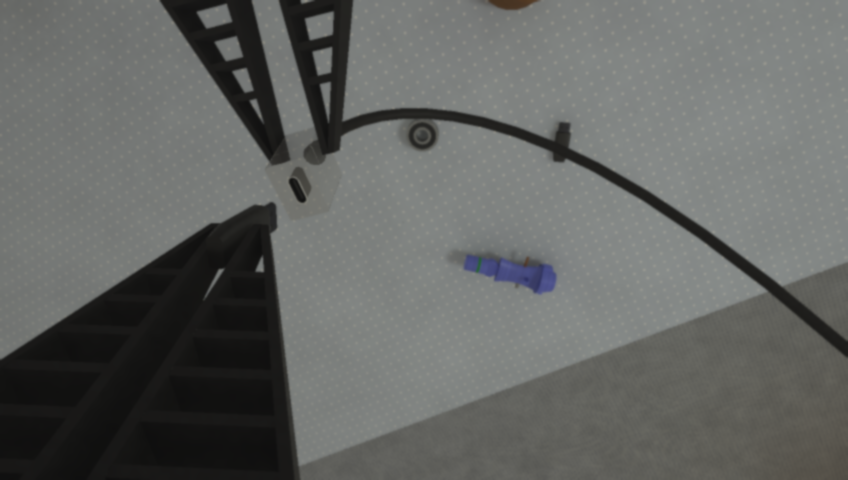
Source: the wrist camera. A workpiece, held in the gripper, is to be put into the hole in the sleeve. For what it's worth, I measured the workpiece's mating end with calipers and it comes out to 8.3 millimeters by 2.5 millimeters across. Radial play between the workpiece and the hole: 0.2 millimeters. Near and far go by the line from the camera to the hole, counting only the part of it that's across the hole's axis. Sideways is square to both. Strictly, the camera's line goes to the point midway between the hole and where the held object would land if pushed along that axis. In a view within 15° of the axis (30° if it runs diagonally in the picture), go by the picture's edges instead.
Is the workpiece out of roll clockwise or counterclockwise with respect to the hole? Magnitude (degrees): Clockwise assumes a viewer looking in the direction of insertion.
18.2° clockwise
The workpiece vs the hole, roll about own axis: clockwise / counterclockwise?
Clockwise
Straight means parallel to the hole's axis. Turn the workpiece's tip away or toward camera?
toward
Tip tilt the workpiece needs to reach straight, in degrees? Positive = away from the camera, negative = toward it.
-8.2°
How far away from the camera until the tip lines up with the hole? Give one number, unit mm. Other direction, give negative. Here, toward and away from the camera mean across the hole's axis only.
-2.6
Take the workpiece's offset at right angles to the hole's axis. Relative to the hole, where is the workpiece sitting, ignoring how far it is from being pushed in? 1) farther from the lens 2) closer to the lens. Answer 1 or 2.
1
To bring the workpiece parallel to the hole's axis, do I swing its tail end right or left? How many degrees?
15.0° right
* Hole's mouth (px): [297, 190]
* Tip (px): [273, 216]
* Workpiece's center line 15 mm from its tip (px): [246, 233]
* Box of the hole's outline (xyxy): [288, 177, 306, 202]
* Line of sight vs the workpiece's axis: 31.5°
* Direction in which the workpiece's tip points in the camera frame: [0.20, -0.33, 0.92]
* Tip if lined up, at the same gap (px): [286, 214]
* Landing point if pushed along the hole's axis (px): [285, 192]
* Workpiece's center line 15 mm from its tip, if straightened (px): [257, 247]
